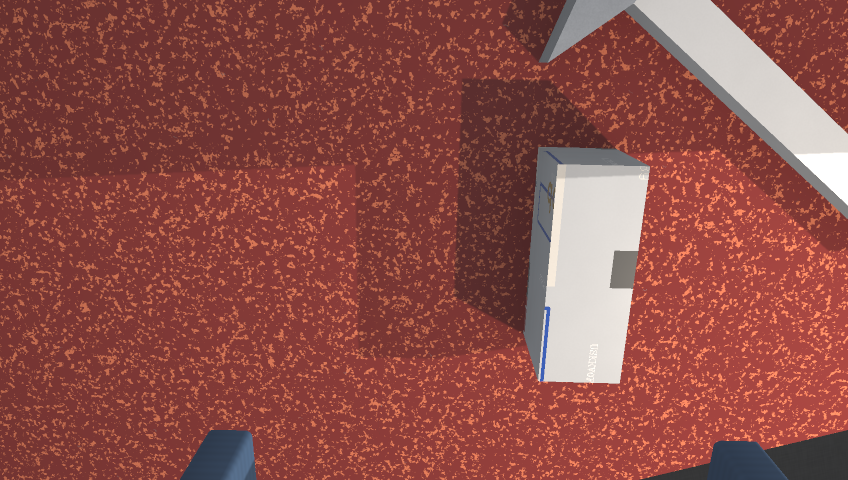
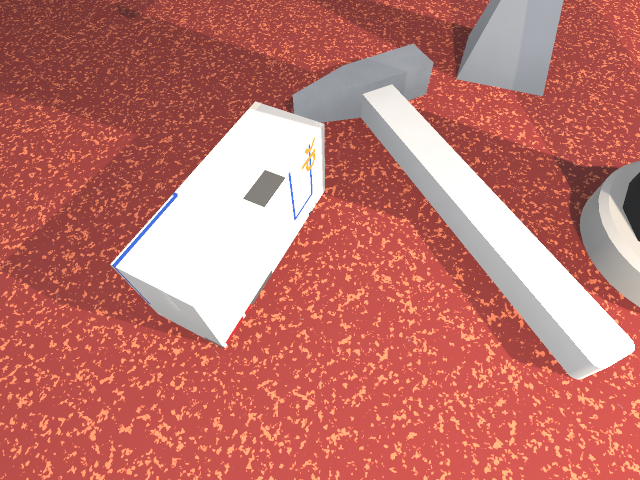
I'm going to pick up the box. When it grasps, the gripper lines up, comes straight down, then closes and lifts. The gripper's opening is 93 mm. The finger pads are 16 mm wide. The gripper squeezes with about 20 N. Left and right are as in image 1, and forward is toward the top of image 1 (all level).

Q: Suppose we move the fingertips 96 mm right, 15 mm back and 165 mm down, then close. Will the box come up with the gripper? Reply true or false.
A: false
